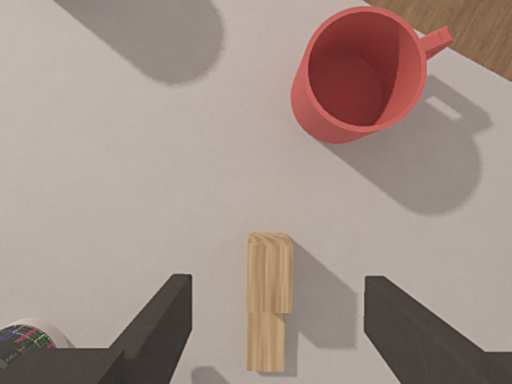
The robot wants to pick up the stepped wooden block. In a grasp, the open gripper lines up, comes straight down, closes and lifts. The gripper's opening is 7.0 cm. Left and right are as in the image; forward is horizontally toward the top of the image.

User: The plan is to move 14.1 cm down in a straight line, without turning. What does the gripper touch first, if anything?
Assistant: Nothing
